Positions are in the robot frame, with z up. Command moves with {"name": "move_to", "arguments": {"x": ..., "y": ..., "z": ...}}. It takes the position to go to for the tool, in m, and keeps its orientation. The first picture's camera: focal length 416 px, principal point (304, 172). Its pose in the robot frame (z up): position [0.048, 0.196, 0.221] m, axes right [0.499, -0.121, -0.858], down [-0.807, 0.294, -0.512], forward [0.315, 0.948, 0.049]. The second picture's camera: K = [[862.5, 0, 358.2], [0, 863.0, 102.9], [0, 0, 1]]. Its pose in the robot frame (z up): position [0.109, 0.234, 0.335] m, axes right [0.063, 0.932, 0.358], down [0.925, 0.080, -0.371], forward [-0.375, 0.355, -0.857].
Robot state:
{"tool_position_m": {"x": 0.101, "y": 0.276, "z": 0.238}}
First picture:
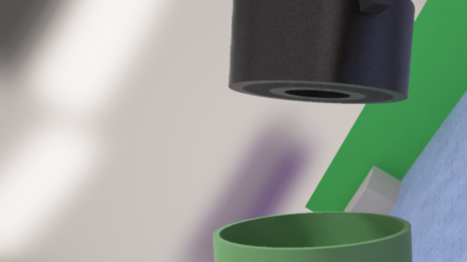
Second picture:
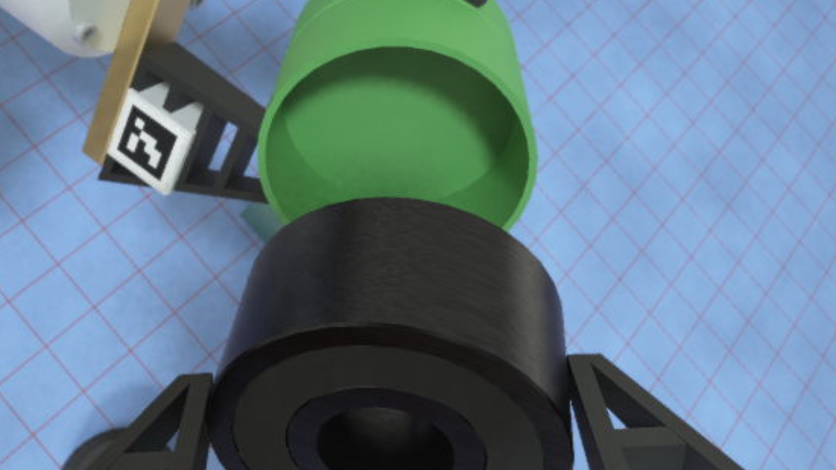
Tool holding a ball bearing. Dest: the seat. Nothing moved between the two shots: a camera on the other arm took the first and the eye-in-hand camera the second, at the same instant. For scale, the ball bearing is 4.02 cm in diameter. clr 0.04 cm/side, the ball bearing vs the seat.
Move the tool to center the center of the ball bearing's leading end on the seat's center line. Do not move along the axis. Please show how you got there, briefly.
Now at {"x": 0.101, "y": 0.276, "z": 0.238}
Move by {"x": -0.003, "y": -0.002, "z": 0.002}
x: 0.101 - 0.003 = 0.098
y: 0.276 - 0.002 = 0.274
z: 0.238 + 0.002 = 0.240
Answer: {"name": "move_to", "arguments": {"x": 0.098, "y": 0.274, "z": 0.240}}
